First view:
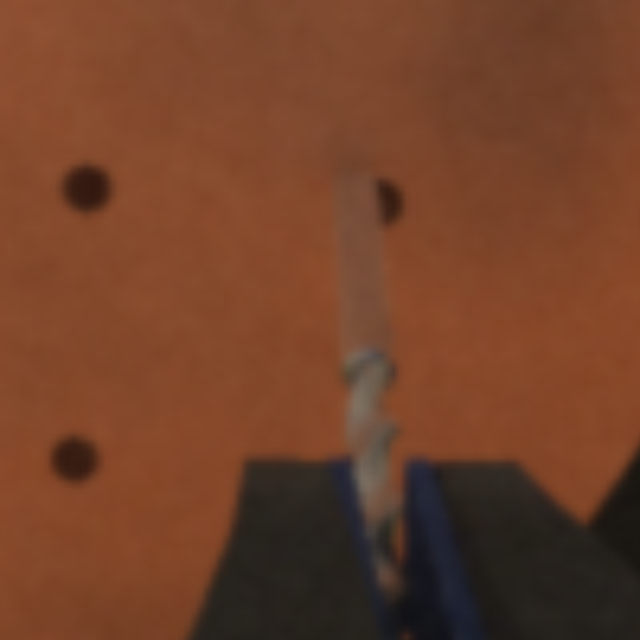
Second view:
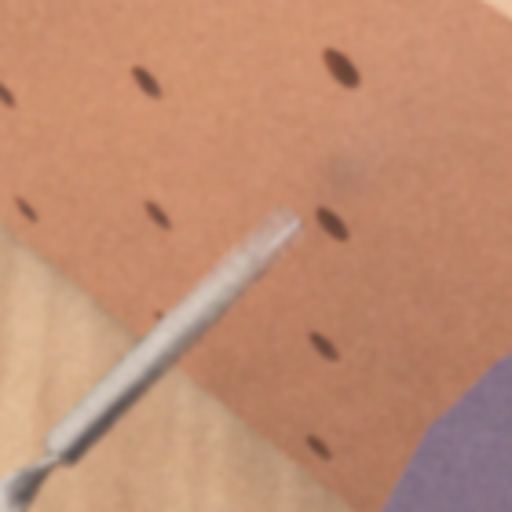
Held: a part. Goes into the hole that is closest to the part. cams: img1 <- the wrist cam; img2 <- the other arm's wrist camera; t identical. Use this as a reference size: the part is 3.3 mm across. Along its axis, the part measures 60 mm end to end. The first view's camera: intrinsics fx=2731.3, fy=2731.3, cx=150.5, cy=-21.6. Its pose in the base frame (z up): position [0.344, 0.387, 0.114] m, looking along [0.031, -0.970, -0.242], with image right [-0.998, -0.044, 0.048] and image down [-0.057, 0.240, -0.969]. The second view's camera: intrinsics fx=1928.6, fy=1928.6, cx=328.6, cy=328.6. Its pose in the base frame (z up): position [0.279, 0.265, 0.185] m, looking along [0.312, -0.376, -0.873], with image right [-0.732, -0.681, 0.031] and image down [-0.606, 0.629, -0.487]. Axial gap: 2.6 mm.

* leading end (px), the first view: [354, 188]
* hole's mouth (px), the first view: [379, 203]
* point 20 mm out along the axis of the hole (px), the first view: [398, 303]
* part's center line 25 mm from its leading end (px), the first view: [367, 360]
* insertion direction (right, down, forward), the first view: [0.02, -0.24, 0.97]
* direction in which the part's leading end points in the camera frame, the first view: [0.04, -0.35, 0.93]
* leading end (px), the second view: [292, 218]
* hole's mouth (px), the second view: [332, 224]
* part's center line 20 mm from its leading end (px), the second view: [117, 392]
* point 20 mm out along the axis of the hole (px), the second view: [161, 385]
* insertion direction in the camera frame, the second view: [0.66, -0.64, 0.38]
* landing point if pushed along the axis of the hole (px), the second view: [314, 197]
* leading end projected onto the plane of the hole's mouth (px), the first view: [352, 176]

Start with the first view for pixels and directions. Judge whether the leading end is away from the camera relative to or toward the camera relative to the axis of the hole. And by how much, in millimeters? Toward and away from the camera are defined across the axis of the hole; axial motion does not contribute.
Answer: toward, 2 mm

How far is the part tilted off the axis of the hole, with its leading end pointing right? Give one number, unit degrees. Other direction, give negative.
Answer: 2.3

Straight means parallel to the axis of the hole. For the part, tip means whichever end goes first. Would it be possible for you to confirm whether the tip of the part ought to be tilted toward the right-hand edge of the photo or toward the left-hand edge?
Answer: It ought to be tilted toward the left-hand edge.

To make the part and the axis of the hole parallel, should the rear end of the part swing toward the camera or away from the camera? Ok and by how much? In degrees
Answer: toward, 6.4°

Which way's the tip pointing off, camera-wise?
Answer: Toward the camera.

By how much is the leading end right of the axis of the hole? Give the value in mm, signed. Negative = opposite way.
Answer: -1
